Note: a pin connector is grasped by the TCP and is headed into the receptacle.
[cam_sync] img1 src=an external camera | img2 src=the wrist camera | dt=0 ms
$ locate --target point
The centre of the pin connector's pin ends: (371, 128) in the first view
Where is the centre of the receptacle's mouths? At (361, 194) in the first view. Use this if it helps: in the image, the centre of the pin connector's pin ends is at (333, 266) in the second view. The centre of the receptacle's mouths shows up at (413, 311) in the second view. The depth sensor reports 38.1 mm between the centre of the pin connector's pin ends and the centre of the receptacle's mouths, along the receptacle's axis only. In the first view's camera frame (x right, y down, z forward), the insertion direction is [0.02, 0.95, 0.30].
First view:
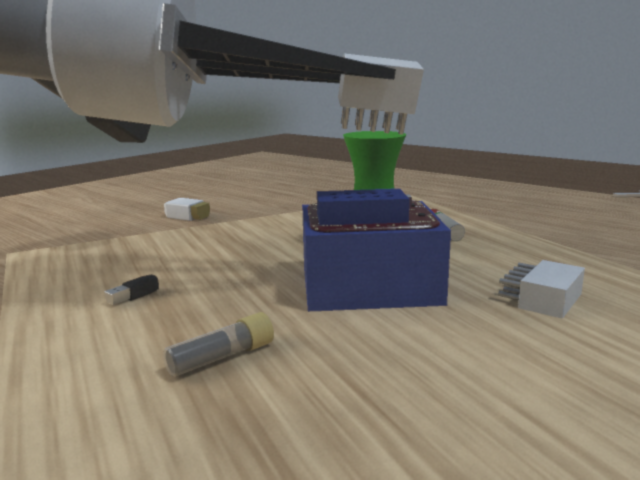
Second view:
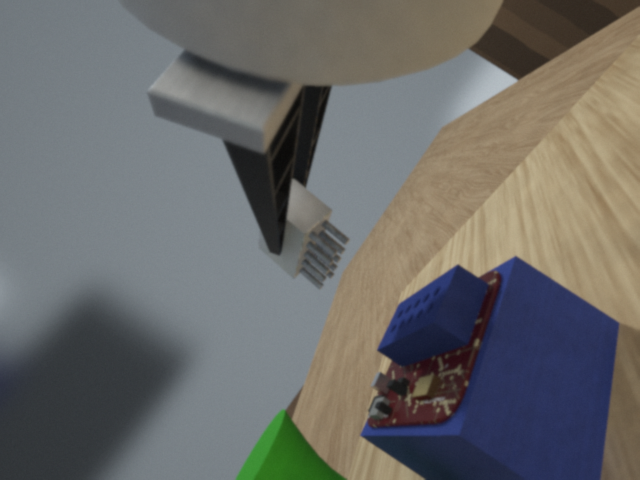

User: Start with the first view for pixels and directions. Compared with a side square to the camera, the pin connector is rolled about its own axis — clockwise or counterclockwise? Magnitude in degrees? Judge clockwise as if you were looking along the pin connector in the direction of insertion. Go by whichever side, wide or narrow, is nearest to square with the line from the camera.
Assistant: counterclockwise, 10 degrees

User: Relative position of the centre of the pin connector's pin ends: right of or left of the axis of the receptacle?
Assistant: right

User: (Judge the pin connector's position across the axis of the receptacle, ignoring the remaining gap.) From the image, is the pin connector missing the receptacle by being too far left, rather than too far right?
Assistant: No

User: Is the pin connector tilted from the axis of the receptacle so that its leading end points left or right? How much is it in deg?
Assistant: left, 9 degrees

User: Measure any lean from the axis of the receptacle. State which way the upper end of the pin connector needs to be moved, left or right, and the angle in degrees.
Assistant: Left, 9 degrees

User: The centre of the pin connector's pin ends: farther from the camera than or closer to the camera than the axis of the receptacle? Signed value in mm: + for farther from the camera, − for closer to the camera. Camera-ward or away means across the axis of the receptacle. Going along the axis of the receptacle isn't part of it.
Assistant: 0.6

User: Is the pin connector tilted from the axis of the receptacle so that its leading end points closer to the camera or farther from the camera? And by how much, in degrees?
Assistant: farther, 11 degrees

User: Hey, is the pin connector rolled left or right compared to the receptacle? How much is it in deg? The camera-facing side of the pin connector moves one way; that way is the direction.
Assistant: 0 degrees

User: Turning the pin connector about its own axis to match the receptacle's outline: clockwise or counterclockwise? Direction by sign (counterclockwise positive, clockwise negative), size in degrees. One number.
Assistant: 0
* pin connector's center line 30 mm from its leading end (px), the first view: (380, 75)
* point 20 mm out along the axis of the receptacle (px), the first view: (361, 160)
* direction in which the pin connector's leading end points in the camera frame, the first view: [-0.12, 0.87, 0.49]
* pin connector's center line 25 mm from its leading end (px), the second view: (292, 230)
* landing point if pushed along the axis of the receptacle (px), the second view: (407, 314)
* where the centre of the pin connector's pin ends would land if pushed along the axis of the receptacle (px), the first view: (371, 194)

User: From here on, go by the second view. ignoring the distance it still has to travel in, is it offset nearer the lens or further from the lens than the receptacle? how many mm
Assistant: further from the lens, 5.1 mm

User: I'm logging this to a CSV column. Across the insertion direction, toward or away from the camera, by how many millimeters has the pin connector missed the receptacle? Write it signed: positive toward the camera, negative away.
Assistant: -5.1

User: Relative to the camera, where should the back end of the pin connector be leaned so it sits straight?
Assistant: Toward the camera

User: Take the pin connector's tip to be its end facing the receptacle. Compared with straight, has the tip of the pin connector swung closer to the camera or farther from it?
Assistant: closer
